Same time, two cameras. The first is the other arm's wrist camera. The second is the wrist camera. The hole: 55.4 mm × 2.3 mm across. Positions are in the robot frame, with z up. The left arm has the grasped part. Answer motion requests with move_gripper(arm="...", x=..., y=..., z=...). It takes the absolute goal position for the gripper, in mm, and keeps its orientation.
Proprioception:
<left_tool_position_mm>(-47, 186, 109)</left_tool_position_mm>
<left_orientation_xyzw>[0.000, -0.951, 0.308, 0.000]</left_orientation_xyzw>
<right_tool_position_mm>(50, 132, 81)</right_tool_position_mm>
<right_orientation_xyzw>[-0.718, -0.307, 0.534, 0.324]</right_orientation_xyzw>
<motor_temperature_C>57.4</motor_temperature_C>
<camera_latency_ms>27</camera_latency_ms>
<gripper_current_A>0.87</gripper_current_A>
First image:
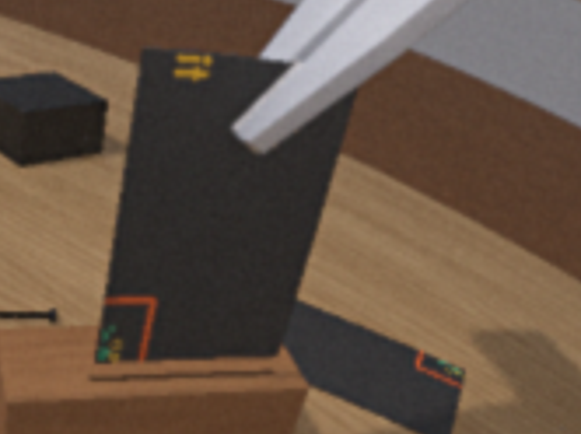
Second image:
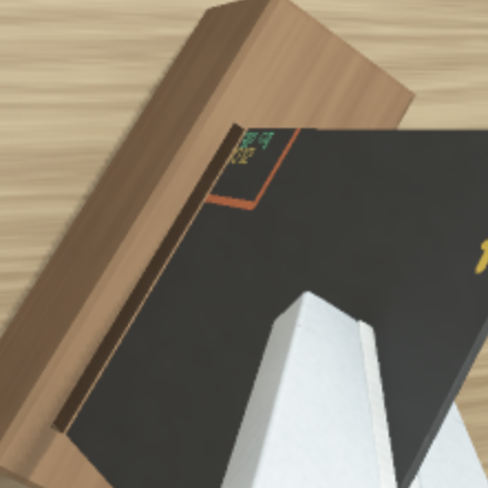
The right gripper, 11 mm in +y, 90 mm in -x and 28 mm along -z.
move_gripper(arm="right", x=-40, y=143, z=53)
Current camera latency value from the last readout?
27 ms
